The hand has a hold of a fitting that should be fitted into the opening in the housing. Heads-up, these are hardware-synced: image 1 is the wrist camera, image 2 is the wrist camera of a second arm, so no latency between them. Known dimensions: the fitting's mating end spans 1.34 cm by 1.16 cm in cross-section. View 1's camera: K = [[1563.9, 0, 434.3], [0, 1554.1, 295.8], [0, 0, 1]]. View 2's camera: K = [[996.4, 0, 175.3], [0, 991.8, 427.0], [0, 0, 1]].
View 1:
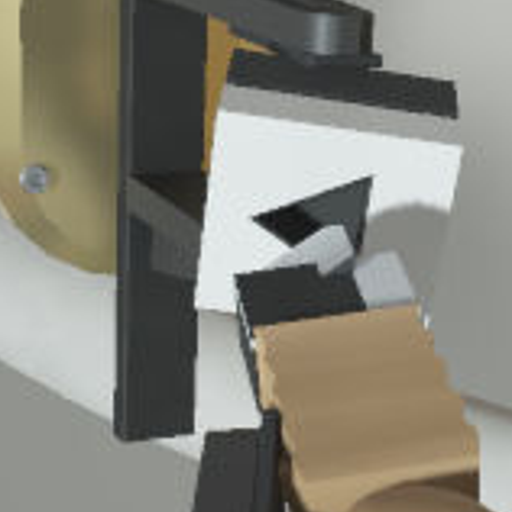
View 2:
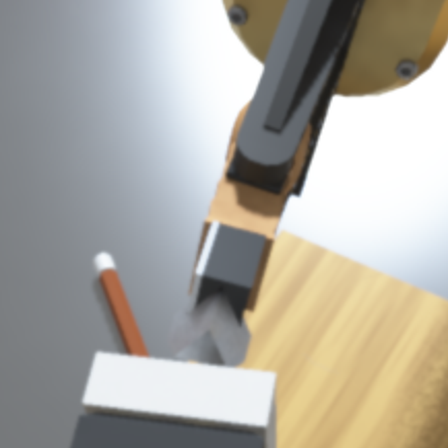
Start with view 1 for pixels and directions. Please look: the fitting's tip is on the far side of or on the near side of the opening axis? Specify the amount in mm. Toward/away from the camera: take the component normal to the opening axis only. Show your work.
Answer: View 1: tip at [305, 264], opening at [325, 228]
View 2: tip at [203, 352], opening at [192, 412]
Let g be the gap along the axis, d the offset away from view 1's camera, and s the offset to the right in view 1
s ≈ -2.0 mm
In view 1 it looks 4.2 mm out along the axis: 0.43 g + 0.9 d + 0.01 s = 4.2
In view 2 it looks 9.6 mm out along the axis: 0.88 g + 0.06 d - 0.48 s = 9.6
Solving: g = 9.8 mm, d = 0.0 mm
=> 0.0 mm
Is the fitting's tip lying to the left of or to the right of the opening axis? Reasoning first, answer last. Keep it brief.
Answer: Tip at [305, 264], opening at [325, 228]
Gap along the axis ≈ 9.9 mm
Pushed straight in, it lands at [308, 226]
Its miss has a component of 16.7 px left
Scale that way ≈ 8.4 px/mm
Offset = 16.7 / 8.4 = 2.0 mm
=> left
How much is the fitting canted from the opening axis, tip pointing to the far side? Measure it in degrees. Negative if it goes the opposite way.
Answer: -2
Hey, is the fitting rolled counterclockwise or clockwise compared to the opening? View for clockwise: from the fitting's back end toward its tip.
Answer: counterclockwise
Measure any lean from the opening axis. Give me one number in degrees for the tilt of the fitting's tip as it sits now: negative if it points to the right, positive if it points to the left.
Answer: +13°
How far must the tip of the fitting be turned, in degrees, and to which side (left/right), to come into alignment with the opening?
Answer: 13 degrees, right
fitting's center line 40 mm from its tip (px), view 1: [379, 473]
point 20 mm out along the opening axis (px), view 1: [319, 308]
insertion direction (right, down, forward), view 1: [-0.03, -0.47, 0.88]
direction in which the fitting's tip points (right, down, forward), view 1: [-0.24, -0.51, 0.83]
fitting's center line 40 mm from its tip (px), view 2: [249, 204]
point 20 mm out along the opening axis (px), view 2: [215, 308]
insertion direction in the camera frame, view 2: [-0.19, 0.86, -0.46]
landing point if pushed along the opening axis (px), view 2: [192, 405]
